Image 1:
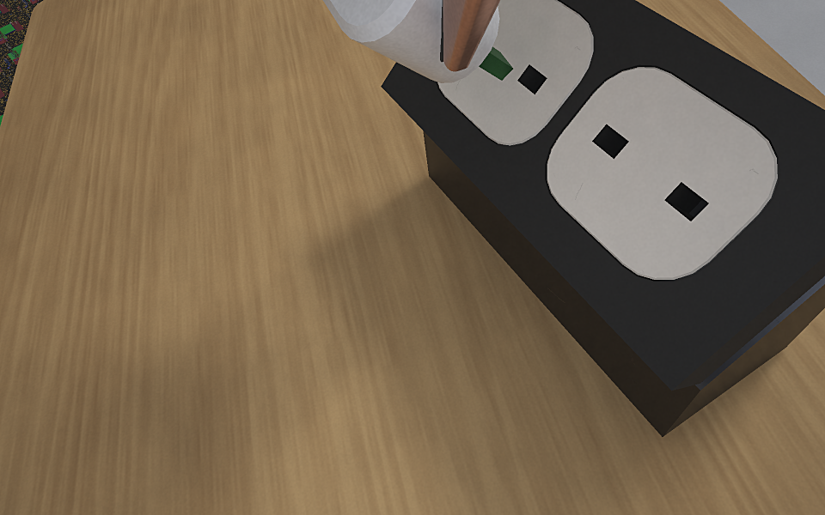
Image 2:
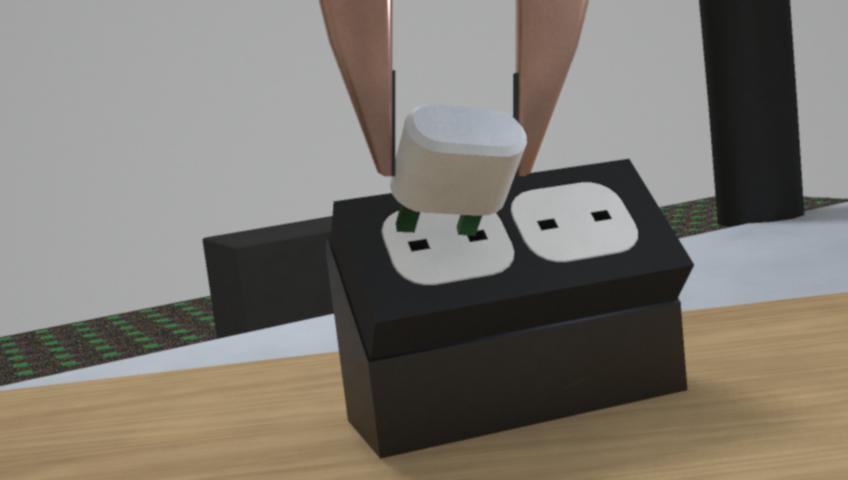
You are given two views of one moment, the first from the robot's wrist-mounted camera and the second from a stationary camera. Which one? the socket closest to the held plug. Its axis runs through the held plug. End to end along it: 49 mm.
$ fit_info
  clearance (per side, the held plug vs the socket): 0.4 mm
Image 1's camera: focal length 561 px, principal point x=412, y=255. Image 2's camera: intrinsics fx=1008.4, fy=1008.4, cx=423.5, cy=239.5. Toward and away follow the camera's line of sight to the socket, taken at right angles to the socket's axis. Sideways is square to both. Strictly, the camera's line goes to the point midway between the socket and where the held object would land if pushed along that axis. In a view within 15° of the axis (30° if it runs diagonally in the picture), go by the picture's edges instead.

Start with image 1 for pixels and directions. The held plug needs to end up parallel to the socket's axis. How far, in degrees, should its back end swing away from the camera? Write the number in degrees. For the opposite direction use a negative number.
5.3
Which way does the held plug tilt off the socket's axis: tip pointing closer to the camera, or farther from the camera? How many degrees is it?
5.3 deg farther
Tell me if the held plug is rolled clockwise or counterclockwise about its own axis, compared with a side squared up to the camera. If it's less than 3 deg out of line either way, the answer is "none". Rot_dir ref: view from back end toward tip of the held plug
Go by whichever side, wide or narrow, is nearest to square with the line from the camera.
clockwise
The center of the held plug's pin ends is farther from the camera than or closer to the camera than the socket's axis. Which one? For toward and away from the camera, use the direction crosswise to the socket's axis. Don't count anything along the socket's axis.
farther
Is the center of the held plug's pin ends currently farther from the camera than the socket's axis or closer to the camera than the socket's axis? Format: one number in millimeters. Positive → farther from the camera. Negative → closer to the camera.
6
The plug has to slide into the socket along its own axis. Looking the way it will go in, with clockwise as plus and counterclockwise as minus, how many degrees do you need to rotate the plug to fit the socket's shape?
-10.7°
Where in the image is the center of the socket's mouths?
x=505, y=58
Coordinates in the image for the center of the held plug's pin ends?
x=479, y=38
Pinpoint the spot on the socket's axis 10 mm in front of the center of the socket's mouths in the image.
x=484, y=44
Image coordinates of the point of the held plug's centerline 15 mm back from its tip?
x=447, y=16
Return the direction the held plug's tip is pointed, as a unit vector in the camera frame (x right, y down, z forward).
[0.60, 0.04, 0.80]
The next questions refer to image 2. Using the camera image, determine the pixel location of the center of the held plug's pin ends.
x=435, y=230
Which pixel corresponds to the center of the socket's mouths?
x=448, y=240
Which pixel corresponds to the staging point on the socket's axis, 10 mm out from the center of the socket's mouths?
x=452, y=221
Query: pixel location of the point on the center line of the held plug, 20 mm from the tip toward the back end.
x=447, y=190
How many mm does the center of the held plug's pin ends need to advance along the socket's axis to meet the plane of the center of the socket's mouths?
6 mm
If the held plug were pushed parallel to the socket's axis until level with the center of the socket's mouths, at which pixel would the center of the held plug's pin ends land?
x=433, y=242
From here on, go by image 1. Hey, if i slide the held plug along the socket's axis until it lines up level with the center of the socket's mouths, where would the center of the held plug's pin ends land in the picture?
x=493, y=47
